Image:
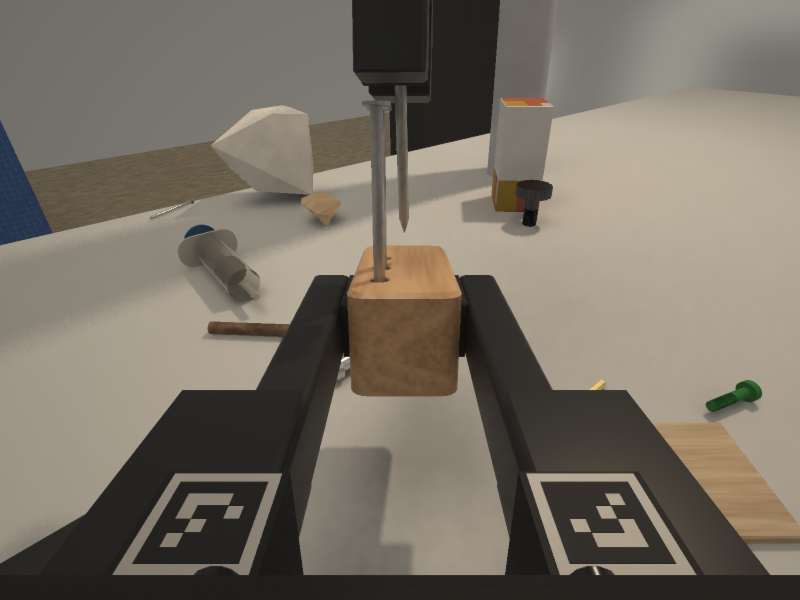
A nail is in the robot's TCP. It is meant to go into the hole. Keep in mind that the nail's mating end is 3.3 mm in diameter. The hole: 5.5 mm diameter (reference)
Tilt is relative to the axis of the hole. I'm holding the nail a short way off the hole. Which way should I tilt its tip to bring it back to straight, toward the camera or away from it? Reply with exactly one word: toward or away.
toward
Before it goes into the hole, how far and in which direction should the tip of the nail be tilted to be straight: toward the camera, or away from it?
13° toward the camera
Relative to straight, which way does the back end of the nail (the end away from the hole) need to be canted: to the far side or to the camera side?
Far side
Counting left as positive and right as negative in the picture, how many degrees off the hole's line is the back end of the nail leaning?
2°
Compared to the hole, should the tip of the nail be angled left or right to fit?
Left.
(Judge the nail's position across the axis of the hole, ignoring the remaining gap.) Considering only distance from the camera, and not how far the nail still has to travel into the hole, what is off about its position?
It is too close to the camera
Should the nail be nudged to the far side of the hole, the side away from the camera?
Yes
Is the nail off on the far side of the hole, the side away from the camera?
No
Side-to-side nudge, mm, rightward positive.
-7.1 mm
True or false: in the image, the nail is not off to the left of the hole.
True
